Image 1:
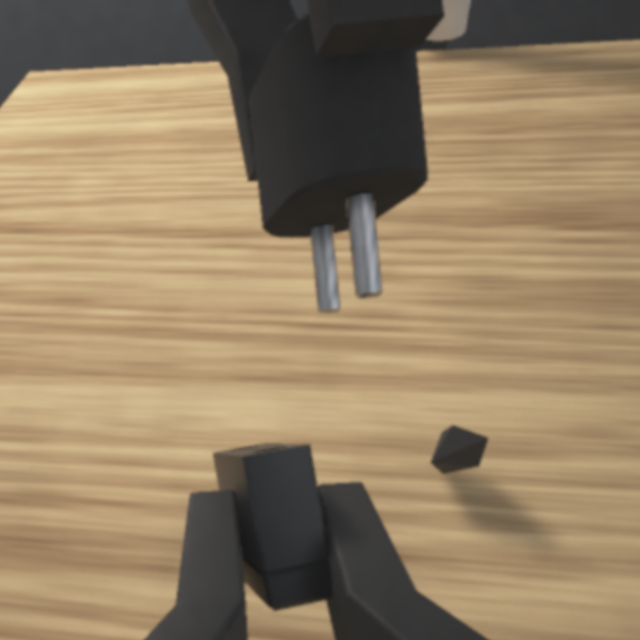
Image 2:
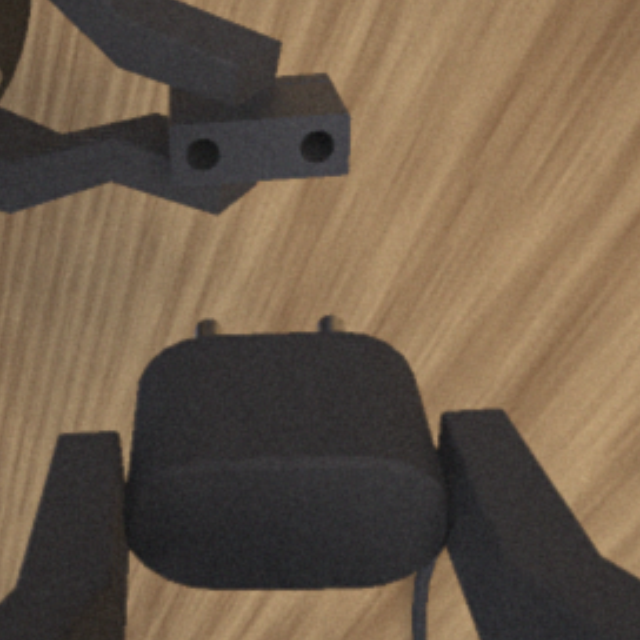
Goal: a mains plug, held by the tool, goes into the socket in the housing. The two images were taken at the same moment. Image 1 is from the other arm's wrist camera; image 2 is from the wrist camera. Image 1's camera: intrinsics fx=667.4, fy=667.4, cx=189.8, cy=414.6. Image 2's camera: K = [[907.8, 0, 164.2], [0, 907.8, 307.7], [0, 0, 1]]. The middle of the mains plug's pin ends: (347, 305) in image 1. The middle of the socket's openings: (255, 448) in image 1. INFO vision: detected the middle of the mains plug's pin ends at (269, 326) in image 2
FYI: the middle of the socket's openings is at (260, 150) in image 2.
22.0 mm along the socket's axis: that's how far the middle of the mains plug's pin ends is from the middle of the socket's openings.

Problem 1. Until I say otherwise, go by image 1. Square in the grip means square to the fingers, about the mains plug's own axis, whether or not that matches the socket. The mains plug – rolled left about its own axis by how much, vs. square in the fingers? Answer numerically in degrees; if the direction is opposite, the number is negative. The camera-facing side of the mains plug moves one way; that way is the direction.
0

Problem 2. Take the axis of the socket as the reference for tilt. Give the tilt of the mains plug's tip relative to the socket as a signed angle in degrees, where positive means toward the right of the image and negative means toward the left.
-4°

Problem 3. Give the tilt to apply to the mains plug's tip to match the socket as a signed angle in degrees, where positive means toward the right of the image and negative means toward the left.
+4°

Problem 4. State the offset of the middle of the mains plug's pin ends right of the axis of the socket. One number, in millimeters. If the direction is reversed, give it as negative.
20.0

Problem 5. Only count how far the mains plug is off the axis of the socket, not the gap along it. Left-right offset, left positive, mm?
-20.0 mm

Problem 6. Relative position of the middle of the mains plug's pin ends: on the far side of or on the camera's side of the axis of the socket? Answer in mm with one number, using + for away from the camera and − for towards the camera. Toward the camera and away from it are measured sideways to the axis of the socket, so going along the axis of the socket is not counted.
5.2

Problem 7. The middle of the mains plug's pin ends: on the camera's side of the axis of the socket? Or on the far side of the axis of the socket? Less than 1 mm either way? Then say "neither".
far side

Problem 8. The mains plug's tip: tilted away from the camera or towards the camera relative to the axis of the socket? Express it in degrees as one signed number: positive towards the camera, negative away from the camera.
-2

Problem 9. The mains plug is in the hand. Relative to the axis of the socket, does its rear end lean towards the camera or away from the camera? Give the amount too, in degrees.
2 degrees towards
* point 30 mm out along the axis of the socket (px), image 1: (225, 279)
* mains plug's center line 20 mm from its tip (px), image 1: (336, 192)
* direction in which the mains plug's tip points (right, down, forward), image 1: [0.11, 0.99, 0.03]
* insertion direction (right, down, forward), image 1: [0.17, 0.99, -0.01]
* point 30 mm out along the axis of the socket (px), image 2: (280, 229)
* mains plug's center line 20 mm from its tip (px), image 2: (275, 409)
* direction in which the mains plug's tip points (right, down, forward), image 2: [0.05, -0.56, 0.83]
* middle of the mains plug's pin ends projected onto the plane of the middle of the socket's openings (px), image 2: (256, 261)
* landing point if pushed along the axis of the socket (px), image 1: (369, 428)

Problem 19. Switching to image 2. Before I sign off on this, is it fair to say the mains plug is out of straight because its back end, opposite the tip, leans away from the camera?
Yes

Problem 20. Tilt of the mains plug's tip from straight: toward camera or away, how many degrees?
Toward, 3°

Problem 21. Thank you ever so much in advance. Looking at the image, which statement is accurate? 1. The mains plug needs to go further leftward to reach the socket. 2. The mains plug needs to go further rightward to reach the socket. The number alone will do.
2

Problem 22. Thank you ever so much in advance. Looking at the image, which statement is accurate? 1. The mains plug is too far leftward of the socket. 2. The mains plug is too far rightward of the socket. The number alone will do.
1
